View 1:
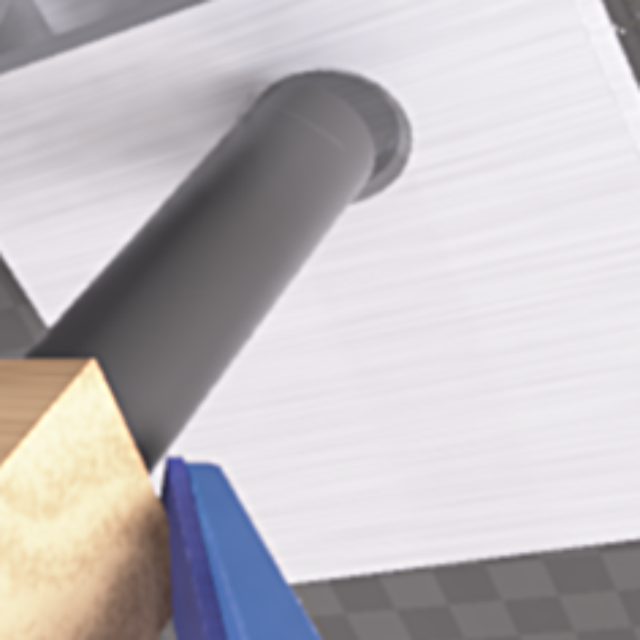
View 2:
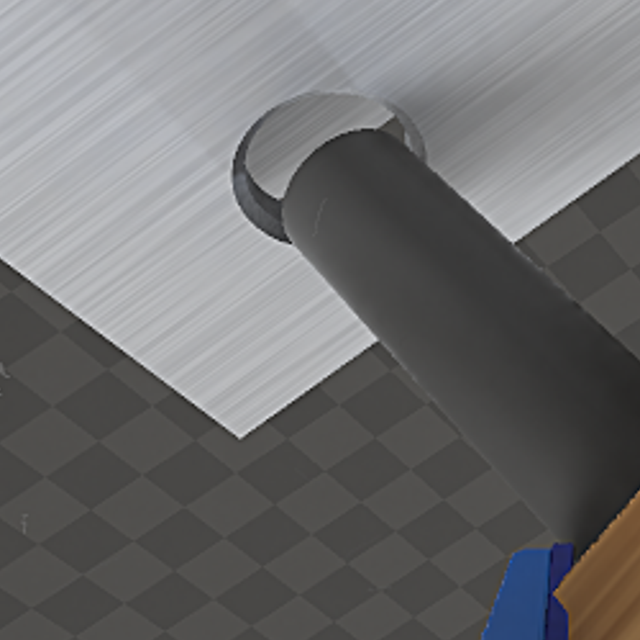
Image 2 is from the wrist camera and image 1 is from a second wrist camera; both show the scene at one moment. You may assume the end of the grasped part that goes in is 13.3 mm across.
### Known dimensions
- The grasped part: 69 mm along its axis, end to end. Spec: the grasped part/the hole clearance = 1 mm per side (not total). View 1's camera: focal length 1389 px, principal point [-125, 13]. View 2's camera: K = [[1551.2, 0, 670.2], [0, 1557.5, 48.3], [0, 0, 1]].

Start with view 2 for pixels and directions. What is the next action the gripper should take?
Swing the grasped part's tail end 21° to the left, pivoting on its tip. Move the grasped part 1.2 mm to the left and 1.2 mm nearer to the camera. Then slide it straight in.
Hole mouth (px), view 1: [321, 138]
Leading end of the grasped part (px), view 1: [309, 141]
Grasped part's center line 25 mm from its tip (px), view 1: [198, 277]
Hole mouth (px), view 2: [330, 170]
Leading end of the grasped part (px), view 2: [349, 194]
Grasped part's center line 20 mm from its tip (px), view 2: [463, 309]
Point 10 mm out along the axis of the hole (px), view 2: [343, 236]
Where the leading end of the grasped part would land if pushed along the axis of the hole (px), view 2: [346, 178]
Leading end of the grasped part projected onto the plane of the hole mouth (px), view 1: [310, 127]
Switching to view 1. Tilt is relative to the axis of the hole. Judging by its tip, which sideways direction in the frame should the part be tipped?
Left
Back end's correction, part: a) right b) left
a
